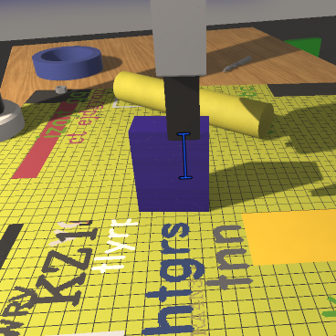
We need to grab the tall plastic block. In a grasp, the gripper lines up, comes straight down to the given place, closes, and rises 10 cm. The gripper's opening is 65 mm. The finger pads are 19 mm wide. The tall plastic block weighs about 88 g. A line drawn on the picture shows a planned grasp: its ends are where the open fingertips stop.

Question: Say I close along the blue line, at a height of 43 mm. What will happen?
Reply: It's held firmly, and lifts cleanly.
